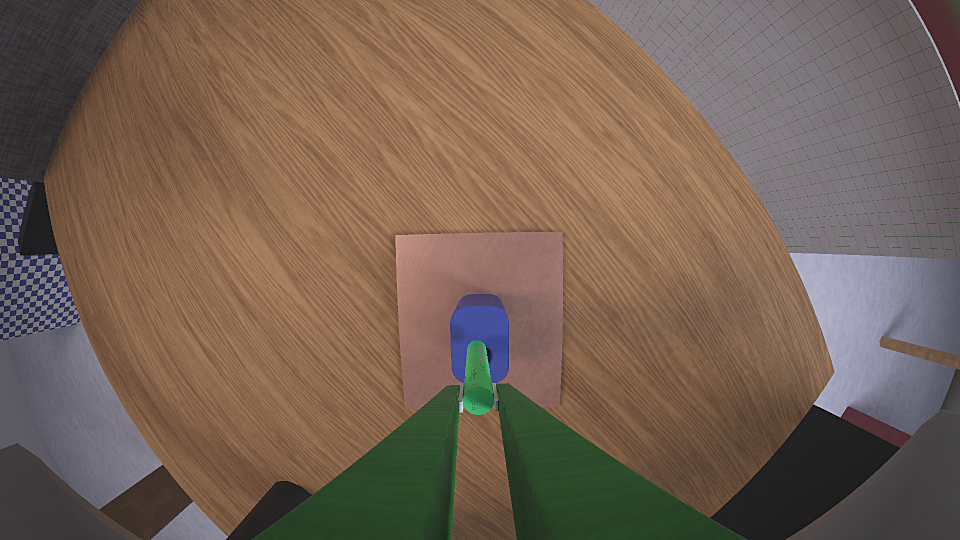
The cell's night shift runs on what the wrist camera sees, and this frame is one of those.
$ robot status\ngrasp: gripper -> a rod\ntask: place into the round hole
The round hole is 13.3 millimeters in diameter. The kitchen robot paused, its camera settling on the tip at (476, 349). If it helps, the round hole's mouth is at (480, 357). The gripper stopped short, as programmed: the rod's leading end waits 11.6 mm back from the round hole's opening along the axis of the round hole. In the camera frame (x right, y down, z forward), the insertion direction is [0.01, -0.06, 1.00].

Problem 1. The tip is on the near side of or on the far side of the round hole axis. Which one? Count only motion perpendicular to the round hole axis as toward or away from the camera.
near side
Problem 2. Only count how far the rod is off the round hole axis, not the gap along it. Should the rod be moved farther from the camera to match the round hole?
Yes
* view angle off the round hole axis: 17.6 degrees
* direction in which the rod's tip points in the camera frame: [-0.02, 0.01, 1.00]
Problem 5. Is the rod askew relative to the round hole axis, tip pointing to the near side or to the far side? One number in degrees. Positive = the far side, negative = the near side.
3.7
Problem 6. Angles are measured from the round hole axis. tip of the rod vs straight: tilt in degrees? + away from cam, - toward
+3.7°
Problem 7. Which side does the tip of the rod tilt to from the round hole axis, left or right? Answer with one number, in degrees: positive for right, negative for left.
-1.4
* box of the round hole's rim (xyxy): [469, 346, 491, 367]
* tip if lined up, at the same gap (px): (480, 363)
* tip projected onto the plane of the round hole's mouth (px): (477, 344)
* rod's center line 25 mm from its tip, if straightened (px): (475, 363)
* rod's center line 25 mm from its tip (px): (477, 360)
